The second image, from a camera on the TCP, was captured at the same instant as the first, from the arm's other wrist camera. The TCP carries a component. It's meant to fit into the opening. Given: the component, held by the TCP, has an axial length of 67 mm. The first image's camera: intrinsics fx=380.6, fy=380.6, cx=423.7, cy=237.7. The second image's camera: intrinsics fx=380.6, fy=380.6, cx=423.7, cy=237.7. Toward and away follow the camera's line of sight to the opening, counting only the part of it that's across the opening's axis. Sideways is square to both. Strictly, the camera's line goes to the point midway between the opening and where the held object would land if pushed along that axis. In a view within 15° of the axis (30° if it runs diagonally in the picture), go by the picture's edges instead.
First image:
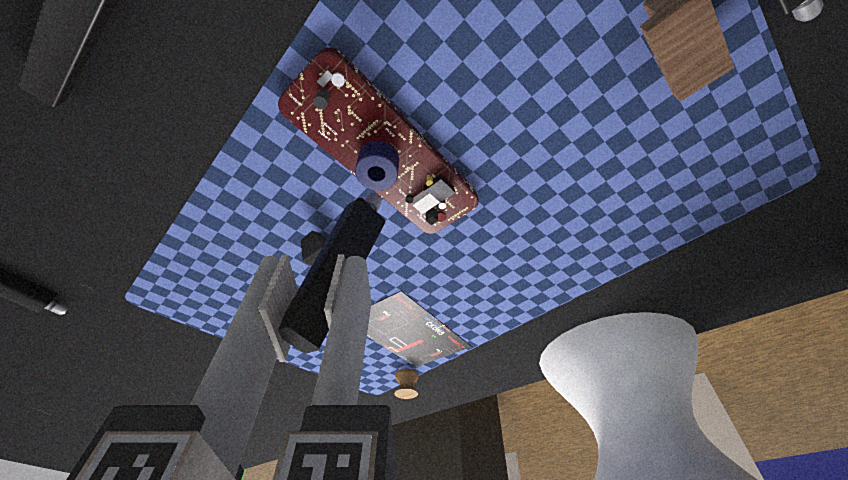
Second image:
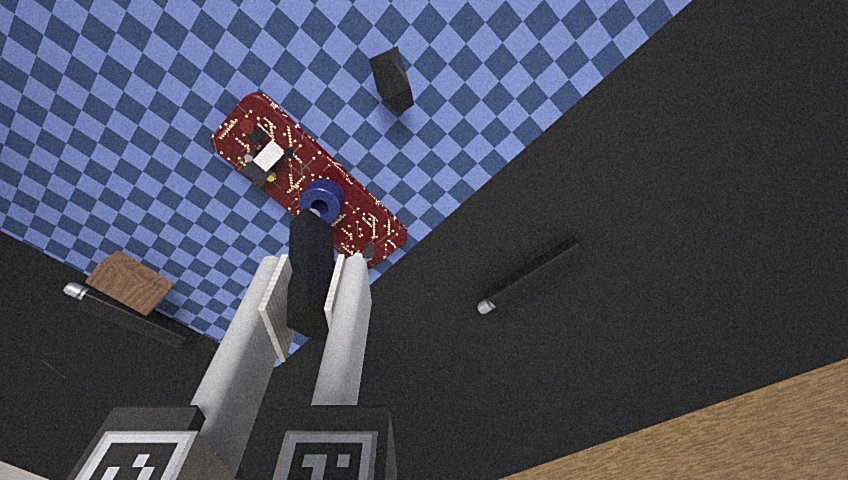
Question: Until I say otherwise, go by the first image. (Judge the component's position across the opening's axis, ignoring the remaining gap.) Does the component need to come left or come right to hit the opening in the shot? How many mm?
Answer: Left, 0.7 mm

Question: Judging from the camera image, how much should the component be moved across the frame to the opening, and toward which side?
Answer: 0.7 mm toward the left

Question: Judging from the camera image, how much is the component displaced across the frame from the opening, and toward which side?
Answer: 0.7 mm toward the right

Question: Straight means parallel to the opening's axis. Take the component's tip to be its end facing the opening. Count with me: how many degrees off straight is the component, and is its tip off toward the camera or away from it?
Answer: 4 degrees, toward the camera.

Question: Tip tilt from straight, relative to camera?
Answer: 4° toward the camera.

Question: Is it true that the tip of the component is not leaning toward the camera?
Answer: No

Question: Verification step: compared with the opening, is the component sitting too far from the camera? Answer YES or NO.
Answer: YES

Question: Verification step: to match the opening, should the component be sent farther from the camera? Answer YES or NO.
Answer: NO

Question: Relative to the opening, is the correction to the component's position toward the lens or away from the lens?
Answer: Toward the lens

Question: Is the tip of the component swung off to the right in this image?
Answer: Yes.

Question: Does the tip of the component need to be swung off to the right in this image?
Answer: No.

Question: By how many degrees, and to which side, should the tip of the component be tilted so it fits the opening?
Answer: 14° to the left
